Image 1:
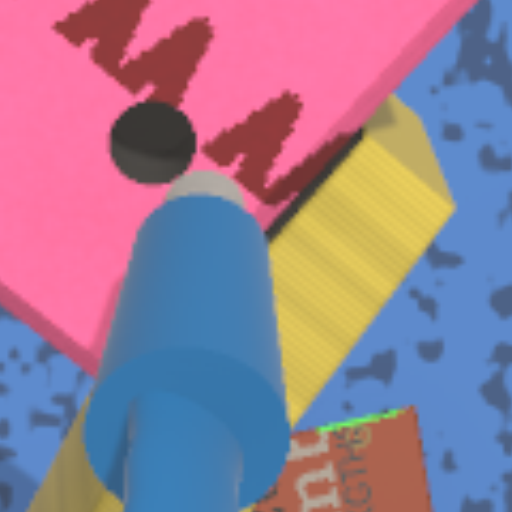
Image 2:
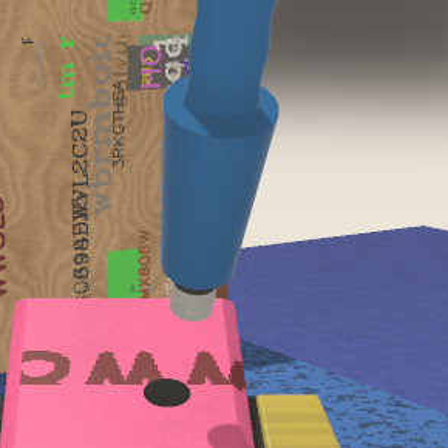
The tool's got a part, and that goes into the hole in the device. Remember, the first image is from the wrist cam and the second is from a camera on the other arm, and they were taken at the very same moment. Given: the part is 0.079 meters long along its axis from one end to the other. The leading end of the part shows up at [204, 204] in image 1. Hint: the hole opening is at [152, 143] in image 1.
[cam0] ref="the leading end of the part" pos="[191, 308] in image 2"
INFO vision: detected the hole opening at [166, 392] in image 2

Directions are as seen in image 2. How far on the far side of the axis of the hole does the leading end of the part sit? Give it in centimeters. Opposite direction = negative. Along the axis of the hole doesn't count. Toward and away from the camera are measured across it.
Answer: +0.2
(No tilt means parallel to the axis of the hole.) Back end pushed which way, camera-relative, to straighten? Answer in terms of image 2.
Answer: Away from the camera.
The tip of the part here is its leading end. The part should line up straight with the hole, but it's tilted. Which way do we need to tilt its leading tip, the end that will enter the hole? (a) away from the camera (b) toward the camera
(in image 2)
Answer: b
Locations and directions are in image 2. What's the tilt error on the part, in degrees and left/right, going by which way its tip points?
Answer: 4° left
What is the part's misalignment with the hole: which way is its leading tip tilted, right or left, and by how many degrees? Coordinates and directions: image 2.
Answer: Left, 4 degrees
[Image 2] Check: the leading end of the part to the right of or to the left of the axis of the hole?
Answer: Right
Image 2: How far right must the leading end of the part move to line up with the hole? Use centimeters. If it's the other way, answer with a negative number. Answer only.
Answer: -0.2
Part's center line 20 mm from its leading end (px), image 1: [191, 377]
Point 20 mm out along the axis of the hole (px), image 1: [151, 259]
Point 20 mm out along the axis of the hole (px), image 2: [172, 244]
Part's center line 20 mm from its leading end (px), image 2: [213, 158]
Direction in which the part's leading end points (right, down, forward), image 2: [-0.06, 0.64, 0.76]
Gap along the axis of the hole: 1.1 cm
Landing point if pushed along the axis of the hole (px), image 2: [187, 382]
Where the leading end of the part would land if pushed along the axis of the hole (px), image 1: [203, 145]
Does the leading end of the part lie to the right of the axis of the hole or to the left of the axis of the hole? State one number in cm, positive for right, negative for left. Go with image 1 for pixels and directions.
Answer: +0.3
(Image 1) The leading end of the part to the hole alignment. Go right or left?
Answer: Left
